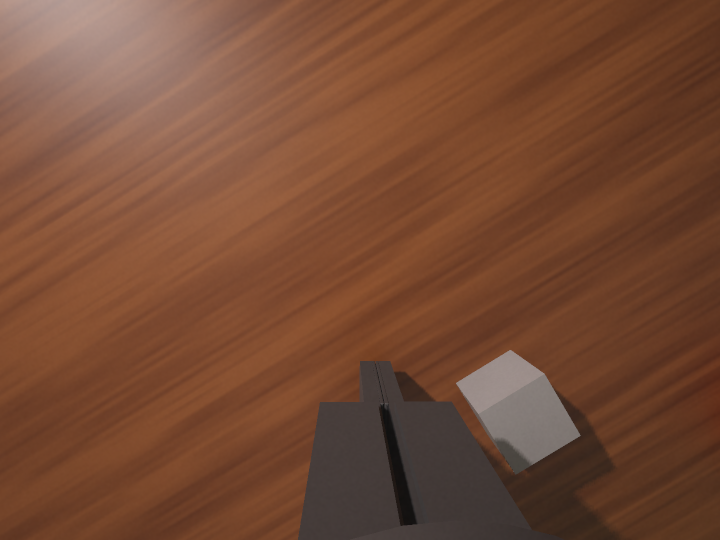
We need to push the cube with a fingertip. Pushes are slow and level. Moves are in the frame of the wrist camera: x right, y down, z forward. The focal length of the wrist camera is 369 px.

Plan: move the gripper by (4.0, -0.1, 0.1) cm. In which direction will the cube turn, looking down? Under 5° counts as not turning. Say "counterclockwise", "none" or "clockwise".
clockwise
